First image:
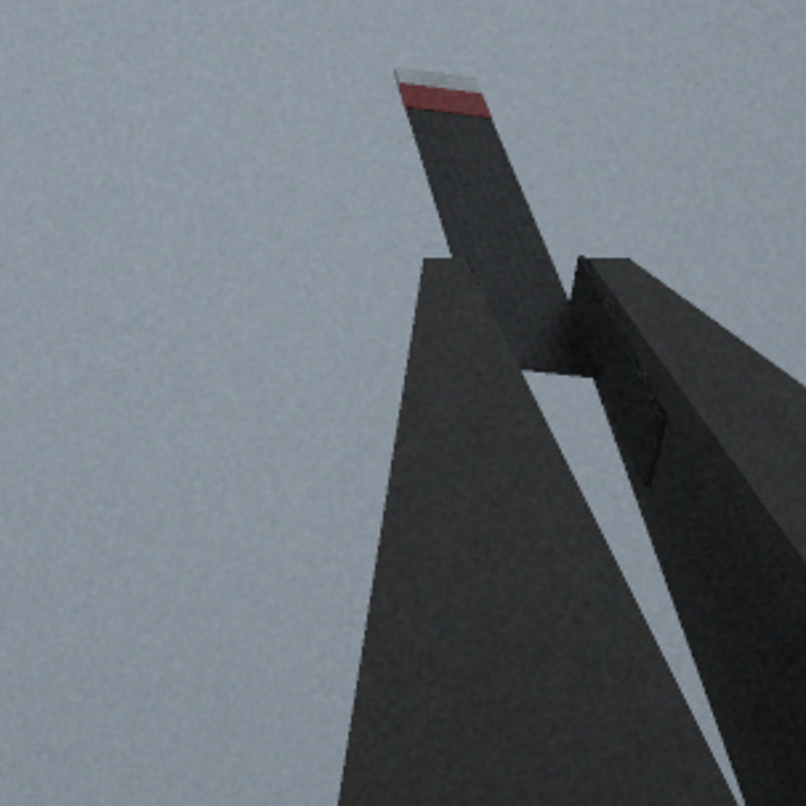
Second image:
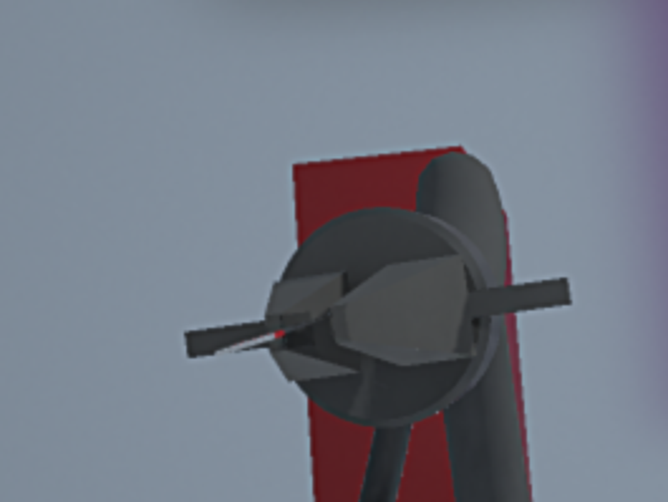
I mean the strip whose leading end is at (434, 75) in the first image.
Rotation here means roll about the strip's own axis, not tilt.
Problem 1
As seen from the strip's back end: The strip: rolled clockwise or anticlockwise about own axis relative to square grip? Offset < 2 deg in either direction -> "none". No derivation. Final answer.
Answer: Clockwise

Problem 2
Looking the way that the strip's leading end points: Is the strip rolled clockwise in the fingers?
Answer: Yes
